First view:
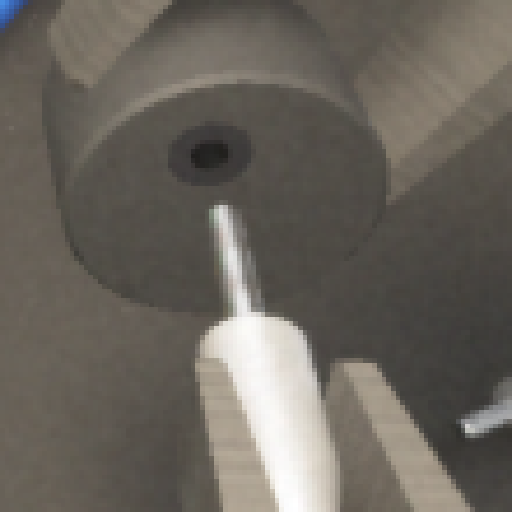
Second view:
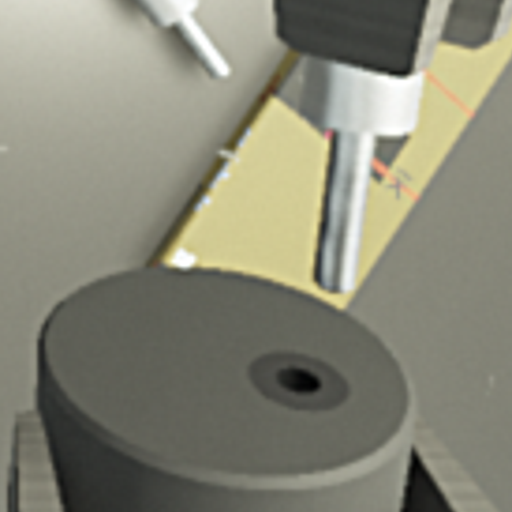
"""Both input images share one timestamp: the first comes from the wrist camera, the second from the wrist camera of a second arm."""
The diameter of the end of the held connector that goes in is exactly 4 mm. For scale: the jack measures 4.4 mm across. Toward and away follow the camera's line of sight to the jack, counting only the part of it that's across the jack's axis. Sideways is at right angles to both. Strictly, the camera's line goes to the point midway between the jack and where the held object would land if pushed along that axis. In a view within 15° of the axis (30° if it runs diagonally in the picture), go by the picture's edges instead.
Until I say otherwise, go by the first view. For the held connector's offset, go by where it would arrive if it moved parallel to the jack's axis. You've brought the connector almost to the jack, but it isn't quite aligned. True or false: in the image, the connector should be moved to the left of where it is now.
False
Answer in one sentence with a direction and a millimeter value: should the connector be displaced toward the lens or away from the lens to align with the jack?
It should be displaced 1.9 mm away from the lens.
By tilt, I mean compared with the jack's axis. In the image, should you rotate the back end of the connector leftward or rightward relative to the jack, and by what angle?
Rightward, 5°
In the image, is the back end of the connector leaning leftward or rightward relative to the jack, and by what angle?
Leftward, 5°
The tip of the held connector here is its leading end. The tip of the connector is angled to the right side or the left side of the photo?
It is angled to the right side.
